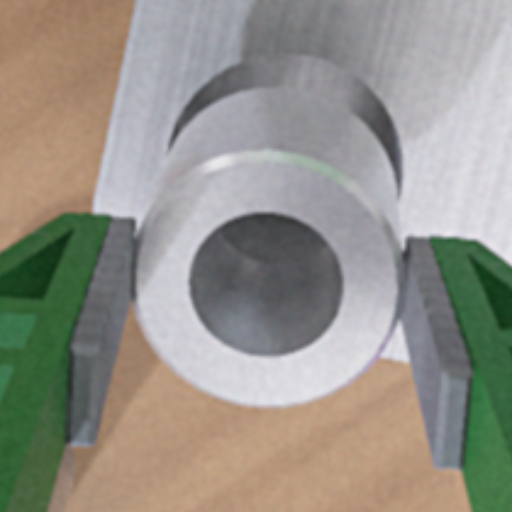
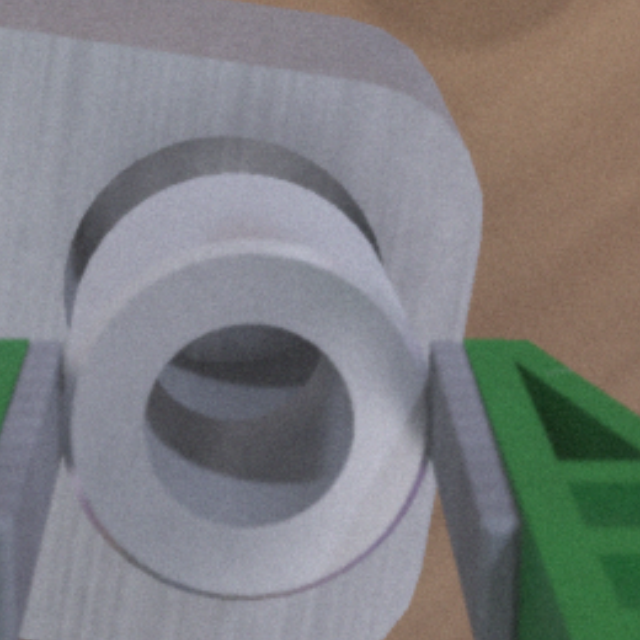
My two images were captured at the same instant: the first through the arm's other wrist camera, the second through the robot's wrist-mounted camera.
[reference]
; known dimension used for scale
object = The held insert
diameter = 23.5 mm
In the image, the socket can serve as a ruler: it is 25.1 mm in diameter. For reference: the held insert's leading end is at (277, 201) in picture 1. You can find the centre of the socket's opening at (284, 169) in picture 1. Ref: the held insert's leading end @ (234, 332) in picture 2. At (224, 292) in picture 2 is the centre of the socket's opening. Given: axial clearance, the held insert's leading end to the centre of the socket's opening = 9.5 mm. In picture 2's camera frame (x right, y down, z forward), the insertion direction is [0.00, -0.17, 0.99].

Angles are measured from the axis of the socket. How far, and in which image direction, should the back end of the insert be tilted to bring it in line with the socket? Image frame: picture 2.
3° to the left
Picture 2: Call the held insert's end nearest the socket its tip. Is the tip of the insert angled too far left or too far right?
Too far left
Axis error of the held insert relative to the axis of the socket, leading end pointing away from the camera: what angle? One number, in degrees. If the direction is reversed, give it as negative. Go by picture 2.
2
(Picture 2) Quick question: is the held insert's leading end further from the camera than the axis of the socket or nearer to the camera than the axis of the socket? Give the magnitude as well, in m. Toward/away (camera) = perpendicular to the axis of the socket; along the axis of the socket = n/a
0.000 m
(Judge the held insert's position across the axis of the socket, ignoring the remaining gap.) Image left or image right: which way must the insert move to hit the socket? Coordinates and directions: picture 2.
Image left
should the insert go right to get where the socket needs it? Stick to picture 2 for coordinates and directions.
no
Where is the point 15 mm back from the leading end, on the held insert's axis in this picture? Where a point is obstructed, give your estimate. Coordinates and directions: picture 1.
(268, 265)
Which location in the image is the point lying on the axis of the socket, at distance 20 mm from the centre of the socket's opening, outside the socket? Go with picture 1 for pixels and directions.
(287, 237)
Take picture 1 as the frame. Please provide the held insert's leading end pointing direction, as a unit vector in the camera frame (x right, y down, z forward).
[0.06, -0.20, 0.98]
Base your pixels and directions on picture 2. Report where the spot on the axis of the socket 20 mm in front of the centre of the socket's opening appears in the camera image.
(221, 390)
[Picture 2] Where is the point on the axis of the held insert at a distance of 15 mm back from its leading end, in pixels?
(245, 403)
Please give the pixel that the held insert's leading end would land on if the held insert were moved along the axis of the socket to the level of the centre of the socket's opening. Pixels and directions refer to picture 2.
(235, 289)
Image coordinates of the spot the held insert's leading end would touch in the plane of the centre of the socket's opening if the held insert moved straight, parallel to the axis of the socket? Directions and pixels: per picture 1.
(276, 171)
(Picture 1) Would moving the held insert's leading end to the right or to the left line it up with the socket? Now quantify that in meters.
Right, 0.001 m
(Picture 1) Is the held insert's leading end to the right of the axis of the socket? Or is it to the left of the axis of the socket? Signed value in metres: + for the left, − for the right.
0.001
